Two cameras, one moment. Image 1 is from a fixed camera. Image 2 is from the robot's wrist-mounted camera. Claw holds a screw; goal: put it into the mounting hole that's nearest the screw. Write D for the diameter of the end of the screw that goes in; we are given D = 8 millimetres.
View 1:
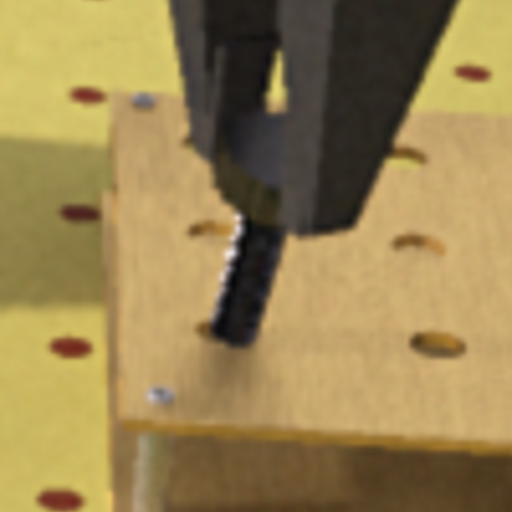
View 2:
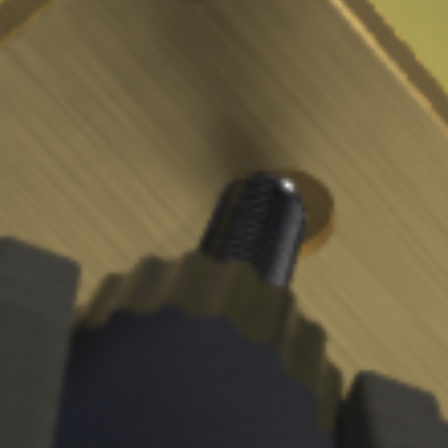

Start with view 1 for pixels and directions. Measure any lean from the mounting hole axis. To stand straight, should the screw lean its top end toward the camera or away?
away
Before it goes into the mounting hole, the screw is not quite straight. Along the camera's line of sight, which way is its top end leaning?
Toward the camera
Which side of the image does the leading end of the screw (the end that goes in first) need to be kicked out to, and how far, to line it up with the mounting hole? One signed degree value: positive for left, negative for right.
-8°
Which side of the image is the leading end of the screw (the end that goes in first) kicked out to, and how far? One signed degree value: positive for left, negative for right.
8°
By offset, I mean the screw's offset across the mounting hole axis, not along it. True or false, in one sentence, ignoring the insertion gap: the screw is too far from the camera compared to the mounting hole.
False, it is not too far from the camera.
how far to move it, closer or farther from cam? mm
farther, 2 mm
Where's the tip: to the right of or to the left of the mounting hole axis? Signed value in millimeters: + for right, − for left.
1
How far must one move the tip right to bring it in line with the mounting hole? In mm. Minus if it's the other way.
-1
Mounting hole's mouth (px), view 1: (224, 332)
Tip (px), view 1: (232, 333)
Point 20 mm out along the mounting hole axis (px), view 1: (237, 213)
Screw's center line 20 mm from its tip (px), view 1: (262, 228)
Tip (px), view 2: (263, 212)
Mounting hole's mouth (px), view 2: (286, 215)
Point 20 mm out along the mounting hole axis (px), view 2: (305, 351)
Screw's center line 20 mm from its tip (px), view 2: (220, 330)
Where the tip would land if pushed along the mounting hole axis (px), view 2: (262, 207)
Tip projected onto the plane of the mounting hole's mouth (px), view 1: (231, 338)
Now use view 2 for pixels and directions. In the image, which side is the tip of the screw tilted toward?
Right
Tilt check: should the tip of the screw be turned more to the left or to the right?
left
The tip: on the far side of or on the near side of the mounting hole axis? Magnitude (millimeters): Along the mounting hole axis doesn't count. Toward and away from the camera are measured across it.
1 mm to the near side
